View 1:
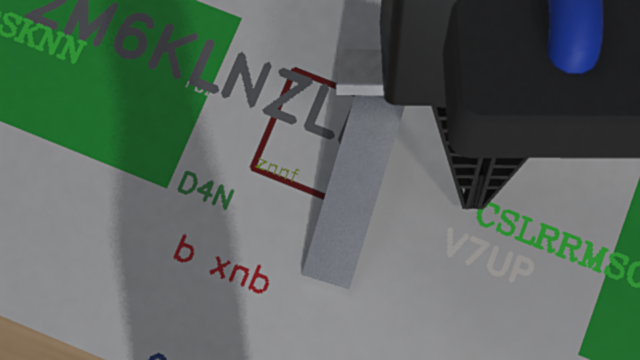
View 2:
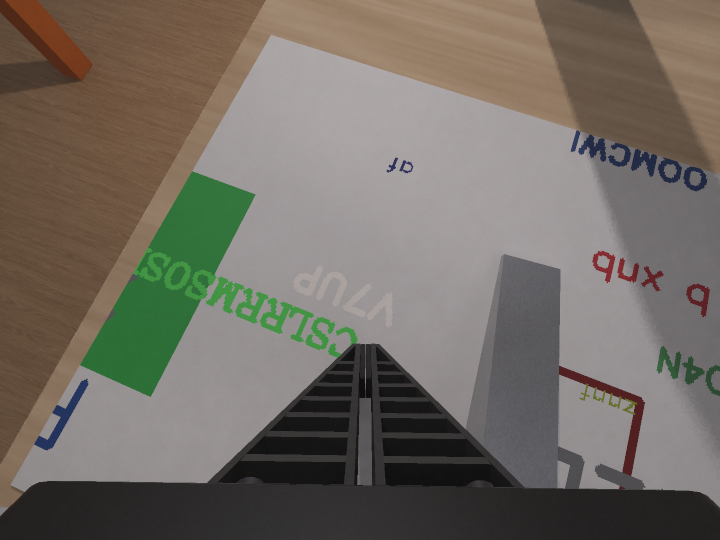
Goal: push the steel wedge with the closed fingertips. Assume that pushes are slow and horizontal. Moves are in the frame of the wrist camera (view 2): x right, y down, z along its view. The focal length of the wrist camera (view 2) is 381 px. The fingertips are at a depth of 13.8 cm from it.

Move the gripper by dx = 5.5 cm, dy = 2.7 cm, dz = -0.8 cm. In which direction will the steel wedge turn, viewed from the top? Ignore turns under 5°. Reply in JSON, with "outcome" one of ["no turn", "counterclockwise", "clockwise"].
{"outcome": "counterclockwise"}
